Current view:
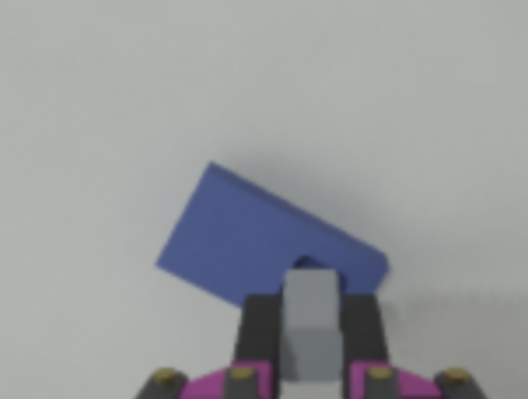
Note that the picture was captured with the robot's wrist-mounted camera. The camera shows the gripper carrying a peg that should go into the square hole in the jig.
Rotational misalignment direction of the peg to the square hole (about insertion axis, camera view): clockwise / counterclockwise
counterclockwise
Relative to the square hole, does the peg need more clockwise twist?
Yes.
